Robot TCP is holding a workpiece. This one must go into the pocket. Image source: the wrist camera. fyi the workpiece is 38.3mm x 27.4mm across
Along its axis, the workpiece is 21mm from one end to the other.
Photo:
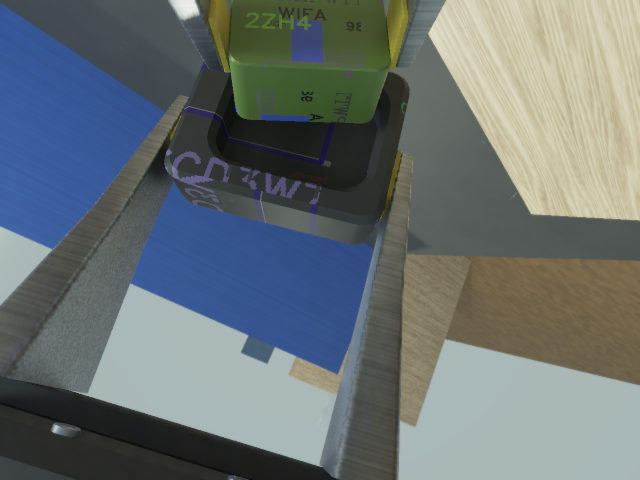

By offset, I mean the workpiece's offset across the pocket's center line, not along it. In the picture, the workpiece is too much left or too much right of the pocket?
Too much right
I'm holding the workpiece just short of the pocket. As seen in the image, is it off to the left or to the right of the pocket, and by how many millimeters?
To the right, 1 mm
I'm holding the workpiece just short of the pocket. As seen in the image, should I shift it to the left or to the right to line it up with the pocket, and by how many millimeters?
To the left, 1 mm
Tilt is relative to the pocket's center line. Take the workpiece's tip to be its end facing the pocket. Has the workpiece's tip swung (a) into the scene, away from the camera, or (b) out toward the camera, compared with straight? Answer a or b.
b
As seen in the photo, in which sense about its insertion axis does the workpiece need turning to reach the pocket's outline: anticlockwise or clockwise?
clockwise
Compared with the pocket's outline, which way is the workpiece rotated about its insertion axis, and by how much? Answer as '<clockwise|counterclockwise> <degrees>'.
counterclockwise 16
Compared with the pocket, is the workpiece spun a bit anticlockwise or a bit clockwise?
anticlockwise
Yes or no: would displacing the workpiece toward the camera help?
Yes
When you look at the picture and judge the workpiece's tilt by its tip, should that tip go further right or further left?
The tip should go further right.
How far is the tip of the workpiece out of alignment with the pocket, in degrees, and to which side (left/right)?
3 degrees, left
